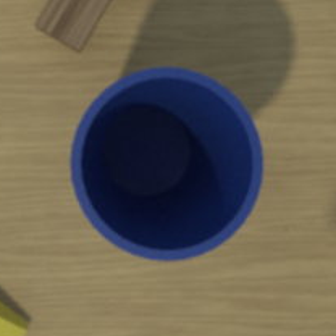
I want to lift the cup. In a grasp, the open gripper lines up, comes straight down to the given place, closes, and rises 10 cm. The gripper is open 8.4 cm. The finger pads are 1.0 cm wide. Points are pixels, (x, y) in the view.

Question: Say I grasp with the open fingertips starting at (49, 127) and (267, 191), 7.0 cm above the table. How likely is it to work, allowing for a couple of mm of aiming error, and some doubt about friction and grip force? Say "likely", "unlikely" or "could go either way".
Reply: likely
